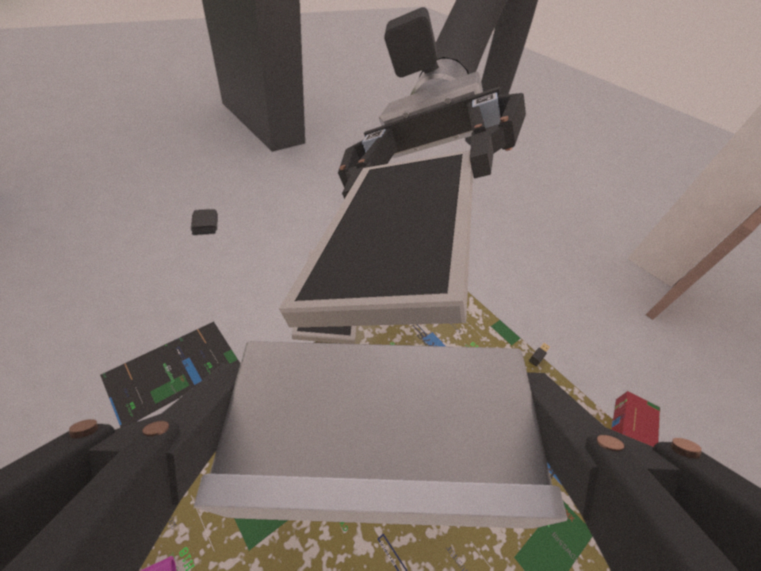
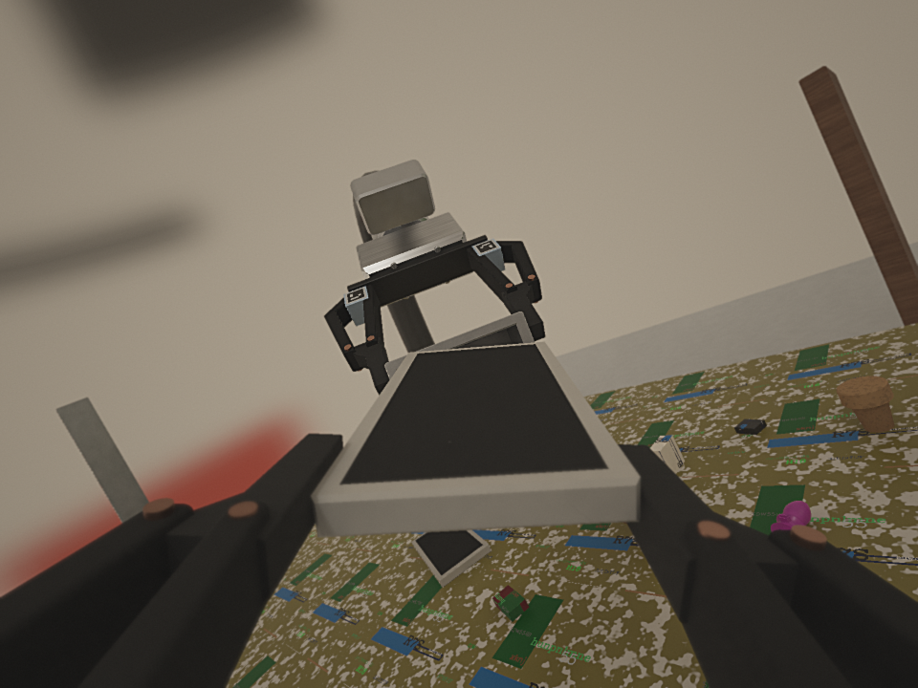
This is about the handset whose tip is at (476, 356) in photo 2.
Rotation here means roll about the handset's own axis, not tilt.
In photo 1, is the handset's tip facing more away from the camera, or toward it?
toward

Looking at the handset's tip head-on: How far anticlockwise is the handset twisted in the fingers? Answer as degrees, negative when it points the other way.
-6

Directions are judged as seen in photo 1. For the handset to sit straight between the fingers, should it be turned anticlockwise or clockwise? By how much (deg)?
6 degrees anticlockwise

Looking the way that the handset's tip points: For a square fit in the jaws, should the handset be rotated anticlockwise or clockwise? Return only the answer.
clockwise

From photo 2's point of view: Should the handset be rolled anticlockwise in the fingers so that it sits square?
no
